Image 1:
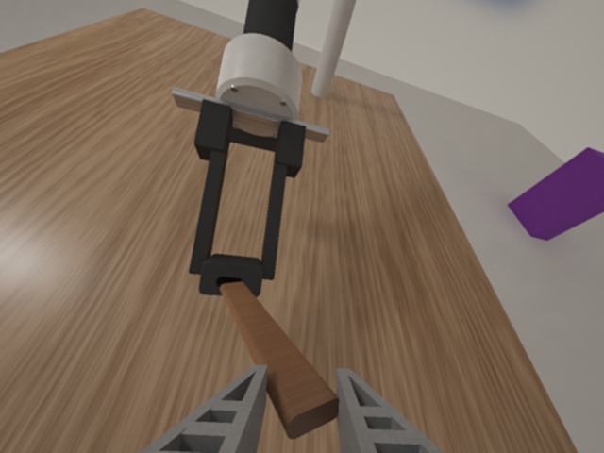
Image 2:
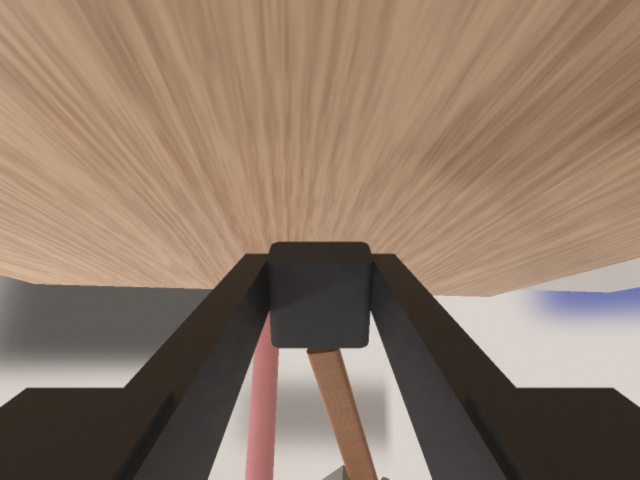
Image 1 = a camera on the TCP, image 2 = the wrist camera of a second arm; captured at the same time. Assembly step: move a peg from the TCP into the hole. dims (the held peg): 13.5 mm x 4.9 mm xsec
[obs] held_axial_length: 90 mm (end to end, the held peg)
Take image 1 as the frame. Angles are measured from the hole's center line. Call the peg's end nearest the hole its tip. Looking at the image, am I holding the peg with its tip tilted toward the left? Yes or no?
Yes

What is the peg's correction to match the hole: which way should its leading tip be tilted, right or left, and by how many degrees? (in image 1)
Right, 14 degrees

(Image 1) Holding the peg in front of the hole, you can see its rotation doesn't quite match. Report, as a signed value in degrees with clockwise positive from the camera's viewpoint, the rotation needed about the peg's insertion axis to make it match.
+7 degrees

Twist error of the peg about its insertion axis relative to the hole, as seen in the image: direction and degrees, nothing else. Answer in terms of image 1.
counterclockwise 7°

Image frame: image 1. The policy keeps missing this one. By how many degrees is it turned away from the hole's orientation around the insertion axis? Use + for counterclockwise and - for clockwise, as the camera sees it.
7°

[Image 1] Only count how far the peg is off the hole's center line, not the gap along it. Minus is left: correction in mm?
-2 mm

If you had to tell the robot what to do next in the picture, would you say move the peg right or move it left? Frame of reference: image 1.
I'd say move it left.
